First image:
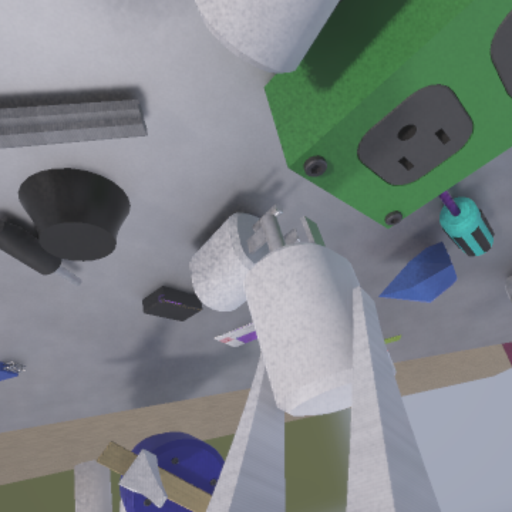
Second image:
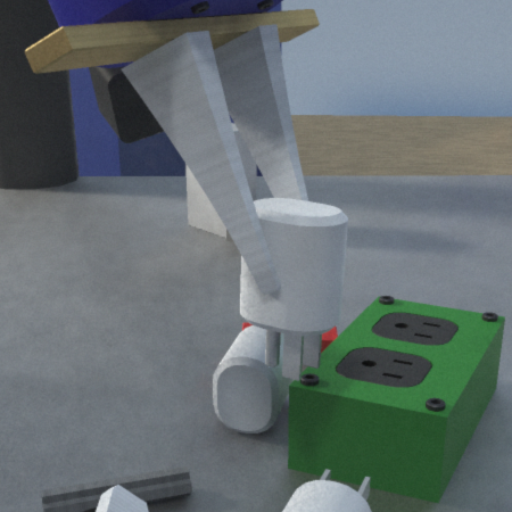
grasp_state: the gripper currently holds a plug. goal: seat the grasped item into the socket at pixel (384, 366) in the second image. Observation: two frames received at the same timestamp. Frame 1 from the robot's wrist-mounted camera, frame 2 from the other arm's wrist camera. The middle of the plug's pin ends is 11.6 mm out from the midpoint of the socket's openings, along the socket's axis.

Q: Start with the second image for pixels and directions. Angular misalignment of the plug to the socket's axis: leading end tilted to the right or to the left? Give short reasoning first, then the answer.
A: Leading end at (287, 368)
50 mm back along its center line: (295, 217)
If it were straight, that would be at (289, 219)
The difference has a component of 6.0 px to the right
At about 3.29 px/mm, that's 6.0 / 3.29 = 1.8 mm
Its tail end leans asin(1.8 / 50) = 2° that way, so its leading end points to the left
Answer: Left
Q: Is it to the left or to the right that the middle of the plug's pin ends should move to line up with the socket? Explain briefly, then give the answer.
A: Leading end at (287, 368), socket at (384, 366)
Gap along the axis ≈ 11.6 mm
Pushed straight in, it lands at (287, 400)
Its miss has a component of 95.7 px to the left
Scale that way ≈ 2.87 px/mm
Offset = 95.7 / 2.87 = 33.3 mm
Answer: Right
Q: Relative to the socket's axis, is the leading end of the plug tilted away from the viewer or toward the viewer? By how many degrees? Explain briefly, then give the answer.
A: If it were straight, the plug would be seen about 65° from end-on
It's seen about 68° from end-on
Its tail end leans 68 - 65 = 3° away from the viewer, so its leading end points toward the viewer
Answer: 3° toward
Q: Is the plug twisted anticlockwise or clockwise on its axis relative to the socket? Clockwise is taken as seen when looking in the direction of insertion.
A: Clockwise
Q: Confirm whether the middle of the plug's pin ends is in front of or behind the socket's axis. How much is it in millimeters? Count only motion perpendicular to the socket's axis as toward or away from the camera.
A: 30.0 mm in front
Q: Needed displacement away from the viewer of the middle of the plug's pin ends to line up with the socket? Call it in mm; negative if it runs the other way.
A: 30.0
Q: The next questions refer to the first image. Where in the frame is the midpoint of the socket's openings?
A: (416, 142)
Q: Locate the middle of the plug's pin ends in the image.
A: (281, 226)
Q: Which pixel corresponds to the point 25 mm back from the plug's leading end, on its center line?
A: (307, 298)
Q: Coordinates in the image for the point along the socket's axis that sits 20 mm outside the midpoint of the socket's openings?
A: (441, 195)
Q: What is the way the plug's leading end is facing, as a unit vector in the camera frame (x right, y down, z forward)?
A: [-0.32, -0.86, 0.39]
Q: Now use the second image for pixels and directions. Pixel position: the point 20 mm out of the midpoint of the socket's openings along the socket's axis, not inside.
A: (387, 315)
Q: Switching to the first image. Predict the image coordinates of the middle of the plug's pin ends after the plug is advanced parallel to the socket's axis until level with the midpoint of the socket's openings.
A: (273, 195)
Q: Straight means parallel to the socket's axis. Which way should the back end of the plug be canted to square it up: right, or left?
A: It should be canted left.
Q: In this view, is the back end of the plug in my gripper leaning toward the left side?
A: No
